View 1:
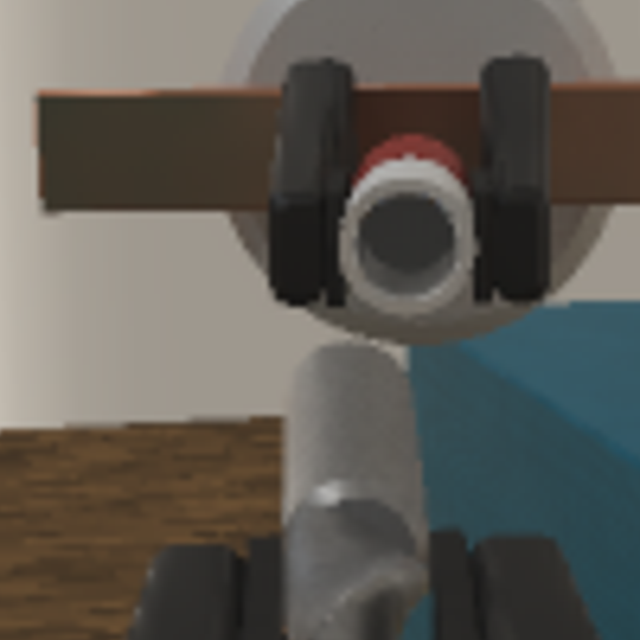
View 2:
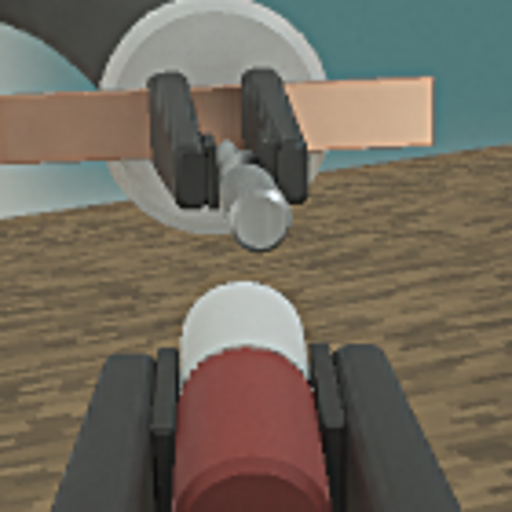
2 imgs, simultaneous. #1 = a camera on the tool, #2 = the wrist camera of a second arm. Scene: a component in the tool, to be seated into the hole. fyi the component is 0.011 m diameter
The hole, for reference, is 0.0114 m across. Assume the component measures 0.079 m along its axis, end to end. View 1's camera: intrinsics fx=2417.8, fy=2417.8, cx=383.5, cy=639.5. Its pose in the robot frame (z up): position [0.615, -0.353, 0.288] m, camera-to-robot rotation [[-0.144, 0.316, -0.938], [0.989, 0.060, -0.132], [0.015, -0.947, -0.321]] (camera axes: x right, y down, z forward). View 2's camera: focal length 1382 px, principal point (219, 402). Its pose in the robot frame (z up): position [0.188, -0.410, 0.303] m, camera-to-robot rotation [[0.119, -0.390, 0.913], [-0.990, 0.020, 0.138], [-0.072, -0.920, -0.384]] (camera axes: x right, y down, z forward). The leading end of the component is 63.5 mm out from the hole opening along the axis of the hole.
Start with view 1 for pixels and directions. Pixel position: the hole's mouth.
(407, 247)

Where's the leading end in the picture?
(349, 397)

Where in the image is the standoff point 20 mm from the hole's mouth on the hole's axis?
(404, 274)

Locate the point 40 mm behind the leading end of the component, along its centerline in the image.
(357, 577)

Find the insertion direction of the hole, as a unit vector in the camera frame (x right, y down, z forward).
[0.02, -0.30, 0.95]

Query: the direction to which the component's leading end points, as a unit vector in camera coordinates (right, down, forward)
[-0.03, -0.41, 0.91]

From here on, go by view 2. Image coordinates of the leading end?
(260, 222)

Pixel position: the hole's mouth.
(242, 339)

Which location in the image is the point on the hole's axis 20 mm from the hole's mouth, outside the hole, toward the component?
(239, 286)

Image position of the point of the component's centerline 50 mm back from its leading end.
(241, 181)

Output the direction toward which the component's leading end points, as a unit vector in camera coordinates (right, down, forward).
[0.05, 0.29, -0.96]

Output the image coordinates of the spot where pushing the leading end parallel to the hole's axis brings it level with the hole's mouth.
(276, 367)

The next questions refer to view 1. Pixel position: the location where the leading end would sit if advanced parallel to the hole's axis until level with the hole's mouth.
(370, 283)

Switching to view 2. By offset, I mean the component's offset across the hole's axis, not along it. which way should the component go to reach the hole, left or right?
left

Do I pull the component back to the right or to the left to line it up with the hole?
left

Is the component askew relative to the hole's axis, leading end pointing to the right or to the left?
Right

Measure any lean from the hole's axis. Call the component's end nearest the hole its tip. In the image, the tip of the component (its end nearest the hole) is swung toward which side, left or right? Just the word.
right

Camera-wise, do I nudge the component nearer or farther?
nearer

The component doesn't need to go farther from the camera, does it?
No, it doesn't.

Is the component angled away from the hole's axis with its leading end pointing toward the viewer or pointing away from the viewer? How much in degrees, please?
Toward, 7°

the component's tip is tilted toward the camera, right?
yes
